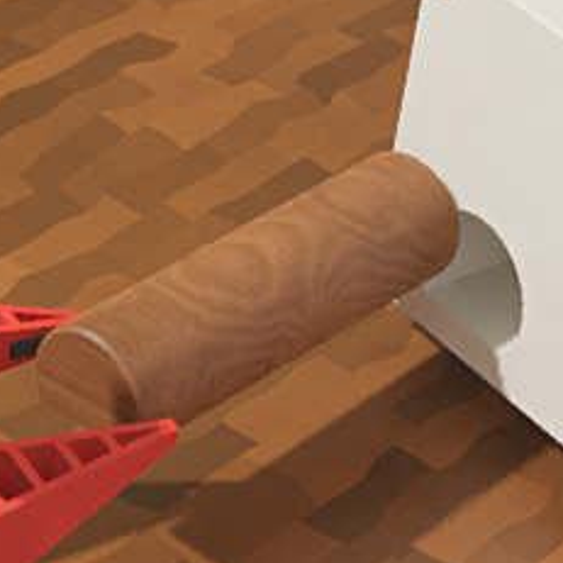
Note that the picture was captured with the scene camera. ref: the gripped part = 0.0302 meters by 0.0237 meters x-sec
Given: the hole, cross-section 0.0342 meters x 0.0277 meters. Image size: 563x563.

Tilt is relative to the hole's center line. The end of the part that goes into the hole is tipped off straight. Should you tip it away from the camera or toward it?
toward
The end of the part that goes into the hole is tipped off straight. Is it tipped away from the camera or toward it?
away
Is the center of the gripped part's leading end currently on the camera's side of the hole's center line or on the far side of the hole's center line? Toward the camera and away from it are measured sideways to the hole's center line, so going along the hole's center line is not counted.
Far side
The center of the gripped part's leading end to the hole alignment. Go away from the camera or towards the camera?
Towards
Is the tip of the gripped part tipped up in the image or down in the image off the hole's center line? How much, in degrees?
Up, 7.3°
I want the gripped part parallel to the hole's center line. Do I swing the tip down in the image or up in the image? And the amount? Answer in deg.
Down, 7.3°
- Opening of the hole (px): (470, 284)
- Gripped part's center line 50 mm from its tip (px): (259, 298)
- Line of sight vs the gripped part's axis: 44.9°
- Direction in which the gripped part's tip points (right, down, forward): [0.71, -0.44, 0.55]
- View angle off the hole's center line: 52.9°
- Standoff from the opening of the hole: 3.0 mm
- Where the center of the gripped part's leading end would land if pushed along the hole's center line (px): (417, 210)
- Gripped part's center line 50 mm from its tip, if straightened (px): (227, 278)
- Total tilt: 11.5°
